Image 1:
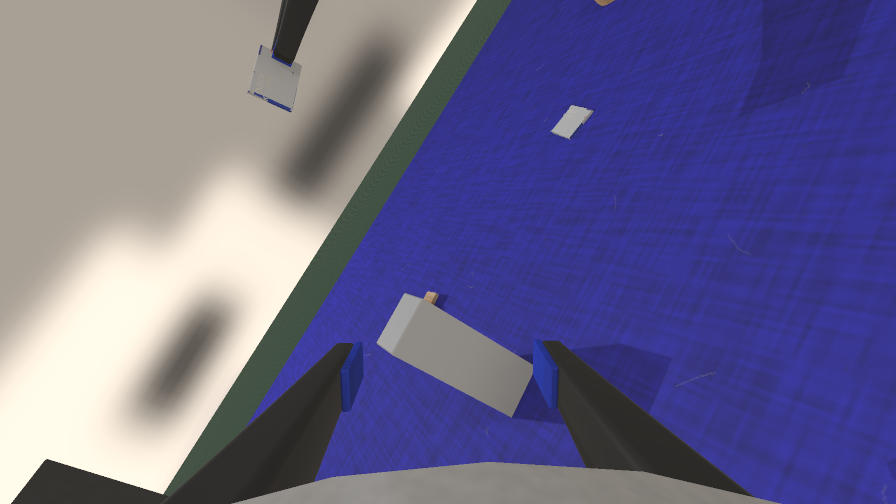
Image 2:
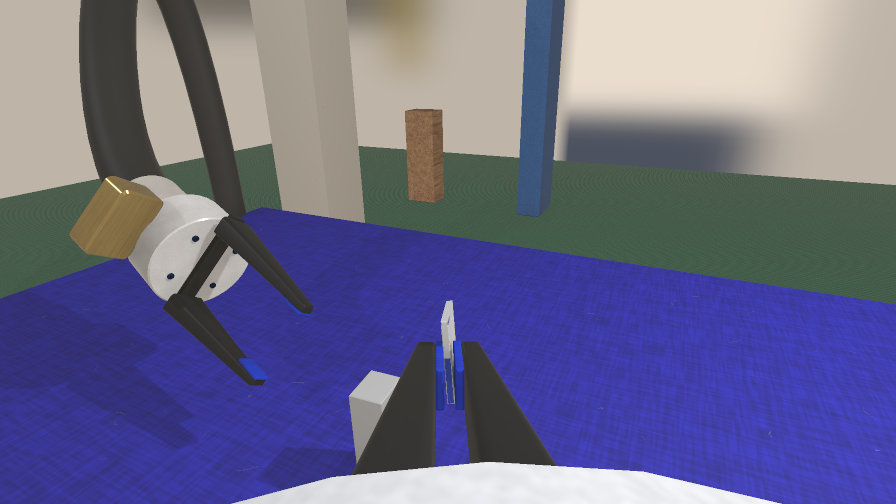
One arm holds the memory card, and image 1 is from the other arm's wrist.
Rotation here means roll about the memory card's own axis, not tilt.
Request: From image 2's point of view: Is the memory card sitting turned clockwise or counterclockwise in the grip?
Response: counterclockwise
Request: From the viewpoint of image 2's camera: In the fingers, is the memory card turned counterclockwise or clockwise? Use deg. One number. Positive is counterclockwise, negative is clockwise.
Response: 4
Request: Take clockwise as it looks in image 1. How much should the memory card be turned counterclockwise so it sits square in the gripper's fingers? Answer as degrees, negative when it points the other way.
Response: 4
